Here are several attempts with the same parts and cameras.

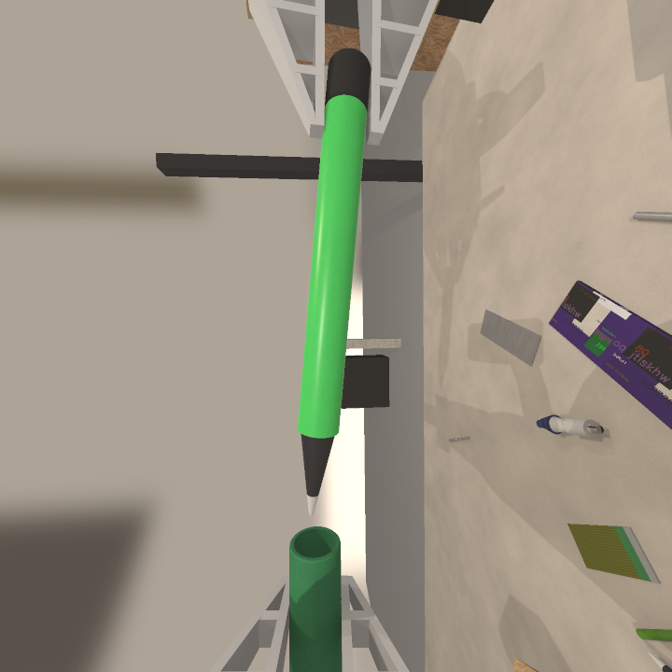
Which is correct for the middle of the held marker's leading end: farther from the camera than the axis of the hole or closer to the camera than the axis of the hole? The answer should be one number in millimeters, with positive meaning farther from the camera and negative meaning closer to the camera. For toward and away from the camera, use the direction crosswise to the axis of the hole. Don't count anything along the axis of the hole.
-1.5
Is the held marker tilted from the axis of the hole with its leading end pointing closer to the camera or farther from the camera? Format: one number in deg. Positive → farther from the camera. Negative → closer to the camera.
6
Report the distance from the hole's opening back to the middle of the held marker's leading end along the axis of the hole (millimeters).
9.2

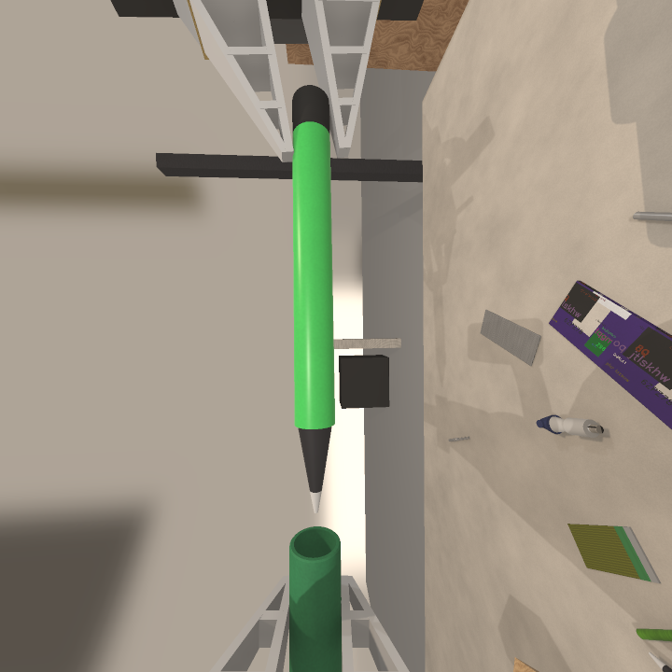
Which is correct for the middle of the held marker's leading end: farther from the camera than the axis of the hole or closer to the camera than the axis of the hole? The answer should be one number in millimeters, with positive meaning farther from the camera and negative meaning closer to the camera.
-2.6
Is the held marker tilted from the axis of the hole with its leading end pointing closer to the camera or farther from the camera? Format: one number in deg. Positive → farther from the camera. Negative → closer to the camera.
0
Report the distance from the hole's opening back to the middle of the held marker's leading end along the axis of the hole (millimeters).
10.2

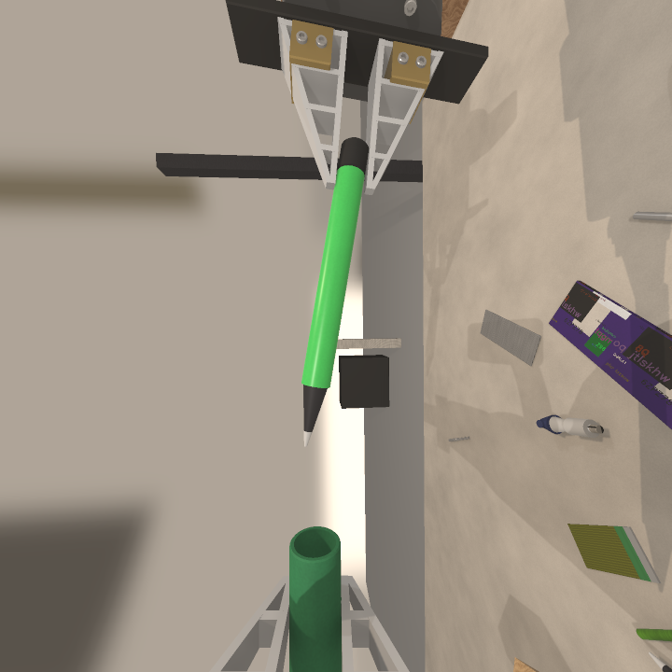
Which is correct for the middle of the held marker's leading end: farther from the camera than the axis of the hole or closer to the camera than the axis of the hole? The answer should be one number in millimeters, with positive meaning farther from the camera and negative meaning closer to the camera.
30.0
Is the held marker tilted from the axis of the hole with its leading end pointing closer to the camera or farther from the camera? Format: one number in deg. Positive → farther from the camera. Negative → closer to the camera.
3
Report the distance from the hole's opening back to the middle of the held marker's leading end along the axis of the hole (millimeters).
19.1

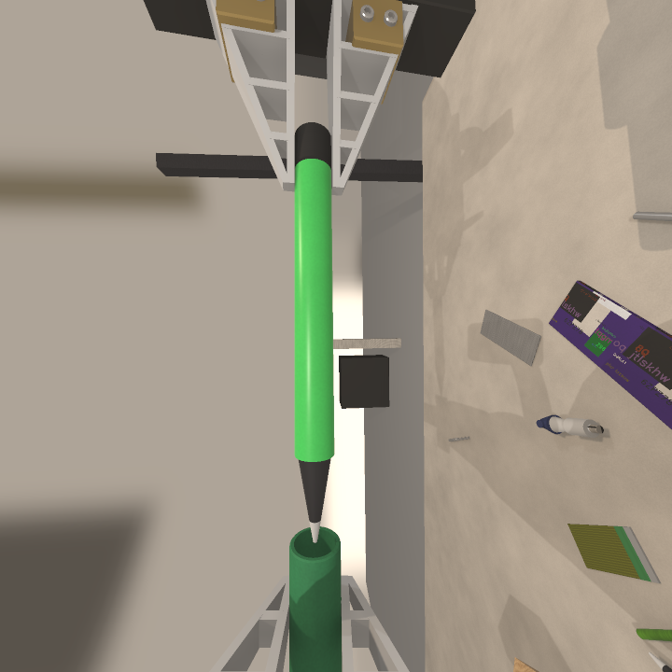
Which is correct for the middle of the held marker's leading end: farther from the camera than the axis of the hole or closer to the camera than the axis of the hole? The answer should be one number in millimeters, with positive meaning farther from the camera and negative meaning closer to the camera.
0.0
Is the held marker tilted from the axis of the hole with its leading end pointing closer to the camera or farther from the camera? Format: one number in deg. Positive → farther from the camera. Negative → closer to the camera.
0
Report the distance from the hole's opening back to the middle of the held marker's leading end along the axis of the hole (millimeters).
0.1

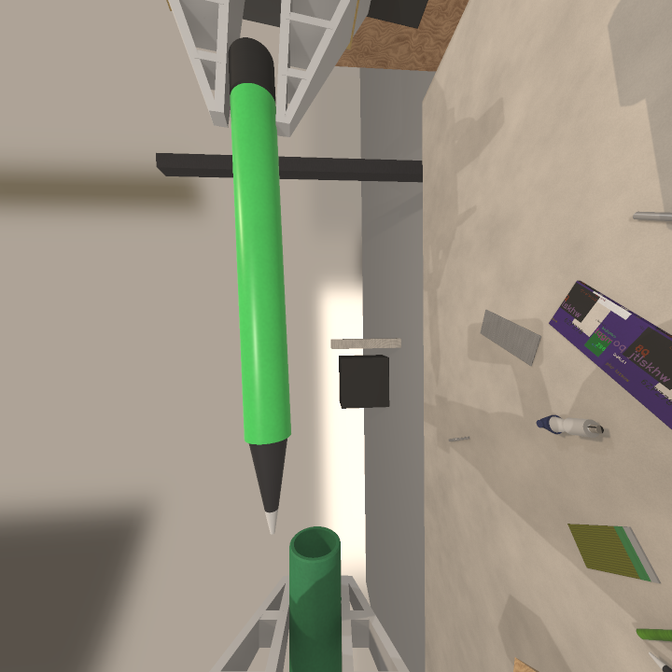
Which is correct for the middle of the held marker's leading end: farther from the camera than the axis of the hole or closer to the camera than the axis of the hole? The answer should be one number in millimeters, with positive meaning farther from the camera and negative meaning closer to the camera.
-8.6
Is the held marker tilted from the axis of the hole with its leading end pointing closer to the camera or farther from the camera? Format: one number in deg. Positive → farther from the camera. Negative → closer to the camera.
2
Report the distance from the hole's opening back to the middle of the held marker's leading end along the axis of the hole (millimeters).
9.4

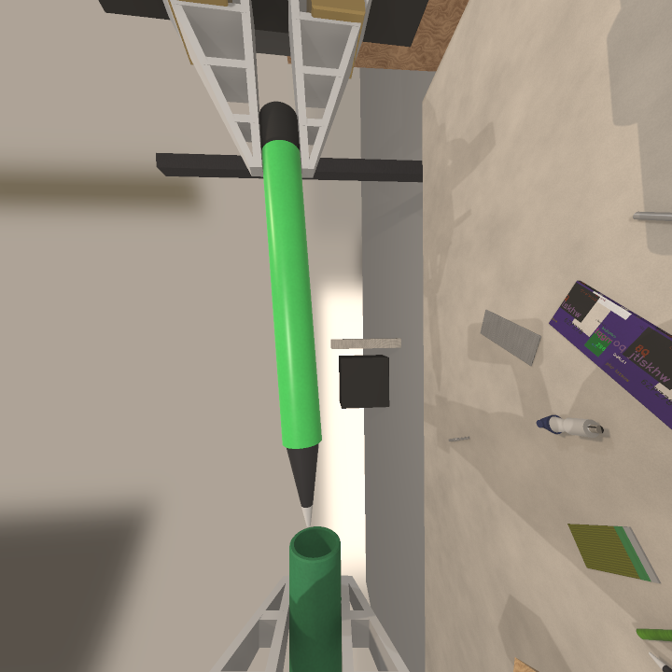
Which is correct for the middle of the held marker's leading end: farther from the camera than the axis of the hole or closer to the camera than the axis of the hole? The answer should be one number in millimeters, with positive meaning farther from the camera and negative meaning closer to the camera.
1.1
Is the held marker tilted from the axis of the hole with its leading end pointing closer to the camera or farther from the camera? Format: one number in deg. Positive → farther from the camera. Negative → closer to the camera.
2
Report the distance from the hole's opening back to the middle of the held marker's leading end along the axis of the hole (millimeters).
4.3
